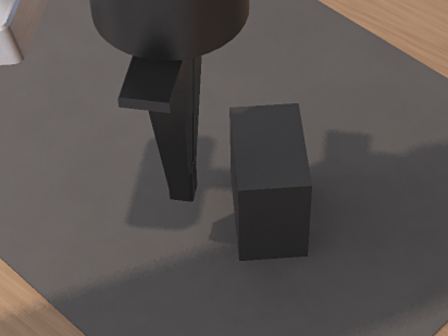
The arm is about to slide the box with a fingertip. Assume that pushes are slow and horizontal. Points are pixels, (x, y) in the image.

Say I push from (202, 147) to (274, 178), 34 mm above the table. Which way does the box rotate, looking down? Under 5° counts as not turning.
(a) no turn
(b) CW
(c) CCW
b
